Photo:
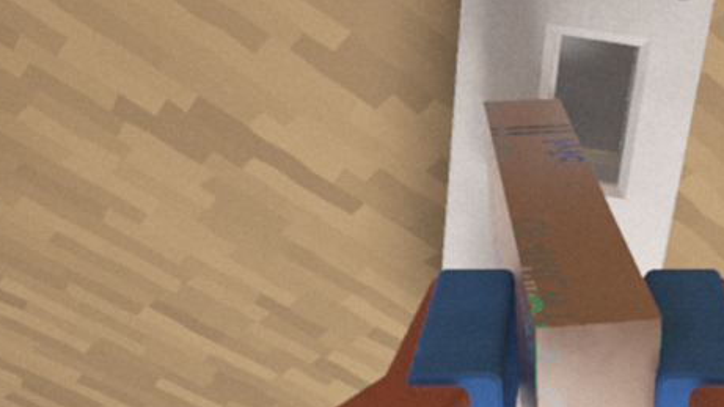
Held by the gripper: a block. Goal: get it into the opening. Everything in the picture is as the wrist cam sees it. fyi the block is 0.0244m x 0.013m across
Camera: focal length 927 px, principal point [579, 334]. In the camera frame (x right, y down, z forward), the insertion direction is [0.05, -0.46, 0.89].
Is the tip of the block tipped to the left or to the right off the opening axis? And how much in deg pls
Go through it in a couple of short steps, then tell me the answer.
Tip at [523, 167]
50 mm back along its center line: [563, 303]
If it were straight, that would be at [484, 282]
The difference has a component of 81.6 px to the right
At about 7.69 px/mm, that's 81.6 / 7.69 = 10.6 mm
Its tail end leans asin(10.6 / 50) = 12° that way, so its tip points to the left
Answer: left, 12 degrees

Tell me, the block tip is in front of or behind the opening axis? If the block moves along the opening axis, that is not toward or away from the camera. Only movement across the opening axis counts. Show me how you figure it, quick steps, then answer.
Tip at [523, 167], opening at [587, 115]
Gap along the axis ≈ 13.9 mm
Pushed straight in, it lands at [530, 146]
Its miss has a component of 45.1 px away from the viewer
Scale that way ≈ 5.22 px/mm
Offset = 45.1 / 5.22 = 8.6 mm
Answer: behind

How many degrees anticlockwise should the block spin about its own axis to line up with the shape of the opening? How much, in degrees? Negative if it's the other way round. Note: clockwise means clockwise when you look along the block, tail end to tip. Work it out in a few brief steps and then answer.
Across its tip, its midline runs from [486, 169] to [559, 165]
Matched to the opening, that would run from [486, 165] to [559, 170]
So it's rolled about 8° anticlockwise
Answer: -8

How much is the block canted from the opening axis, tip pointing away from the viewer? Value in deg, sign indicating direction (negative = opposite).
-1

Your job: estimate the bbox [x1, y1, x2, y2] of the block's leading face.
[483, 98, 560, 233]

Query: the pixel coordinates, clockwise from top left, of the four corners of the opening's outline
[555, 35], [640, 47], [617, 189], [538, 177]

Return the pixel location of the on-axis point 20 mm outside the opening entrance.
[583, 144]

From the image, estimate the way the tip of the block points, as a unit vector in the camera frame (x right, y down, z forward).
[-0.16, -0.51, 0.85]

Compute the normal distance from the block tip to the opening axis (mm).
12.4 mm
